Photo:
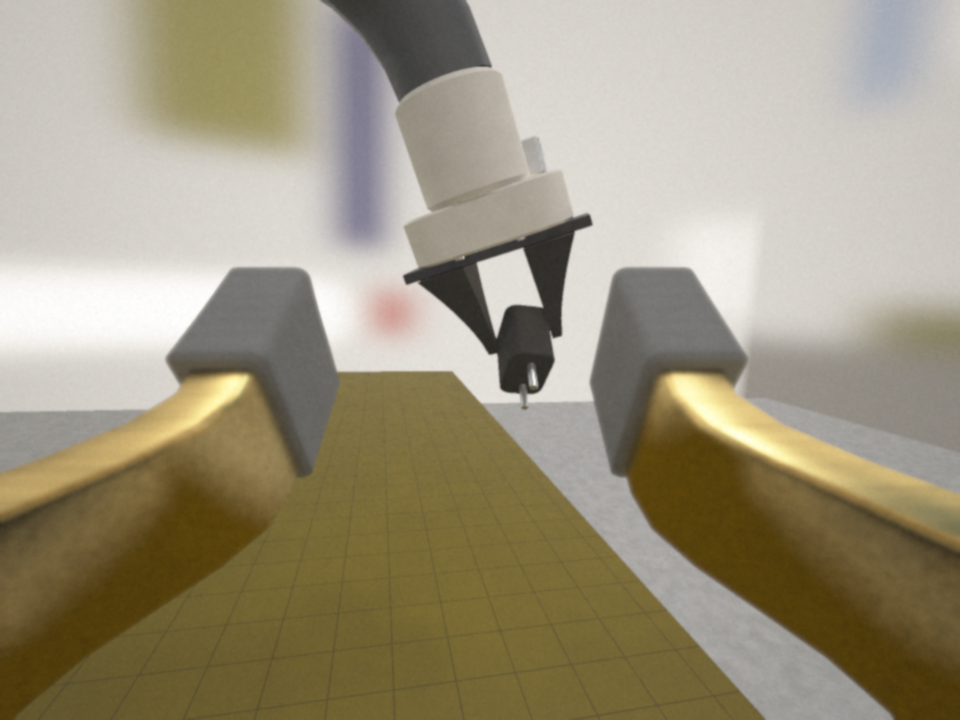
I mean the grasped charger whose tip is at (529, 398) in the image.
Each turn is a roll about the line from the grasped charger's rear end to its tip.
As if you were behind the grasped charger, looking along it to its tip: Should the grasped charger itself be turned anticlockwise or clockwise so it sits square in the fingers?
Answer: clockwise
